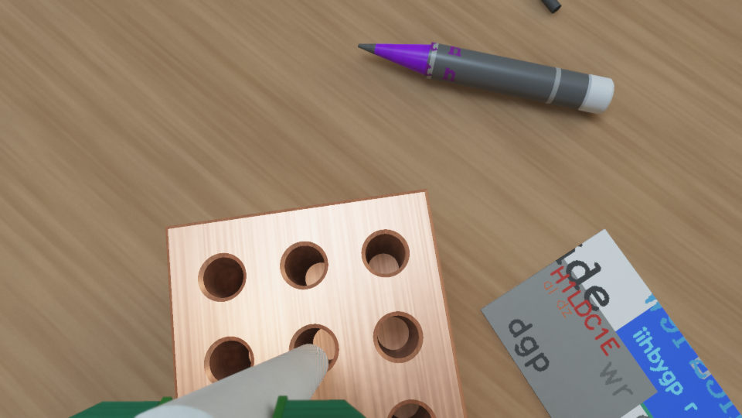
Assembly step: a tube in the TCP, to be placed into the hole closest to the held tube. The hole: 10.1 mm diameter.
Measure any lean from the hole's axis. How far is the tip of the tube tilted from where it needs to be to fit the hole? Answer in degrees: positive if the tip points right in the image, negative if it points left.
-2°
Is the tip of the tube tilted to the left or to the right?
The tip is tilted to the left.
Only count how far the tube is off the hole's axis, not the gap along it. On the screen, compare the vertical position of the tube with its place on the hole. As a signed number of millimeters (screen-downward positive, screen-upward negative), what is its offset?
+2.9 mm
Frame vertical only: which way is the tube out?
Toward the bottom
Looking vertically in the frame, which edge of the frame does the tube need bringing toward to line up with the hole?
The top edge
